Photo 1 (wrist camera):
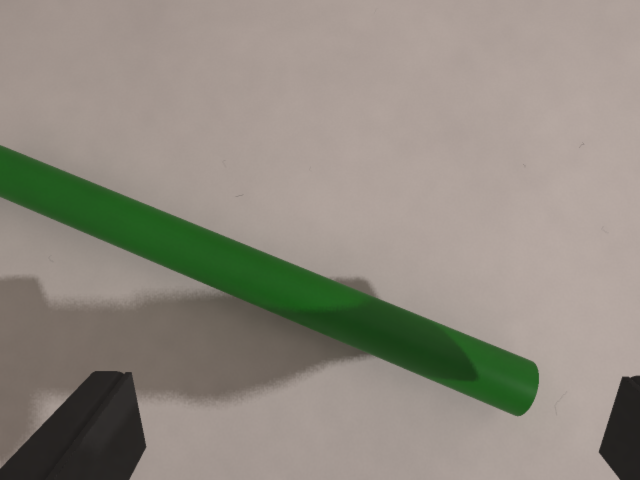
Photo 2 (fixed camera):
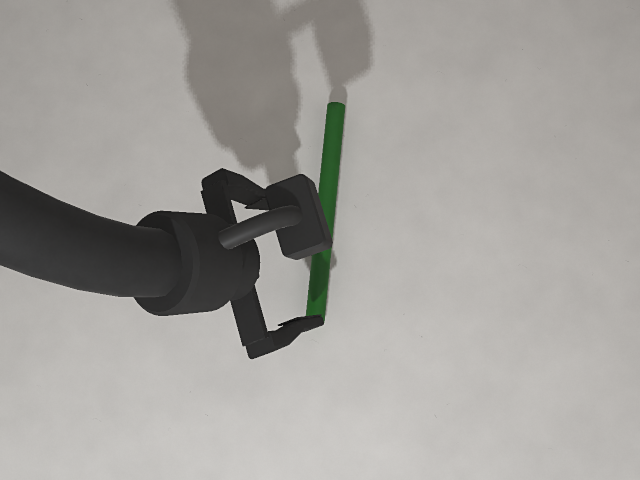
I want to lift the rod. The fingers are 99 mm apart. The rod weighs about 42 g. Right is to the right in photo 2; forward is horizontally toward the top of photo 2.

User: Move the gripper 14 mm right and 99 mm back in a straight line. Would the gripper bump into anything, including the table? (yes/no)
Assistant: no
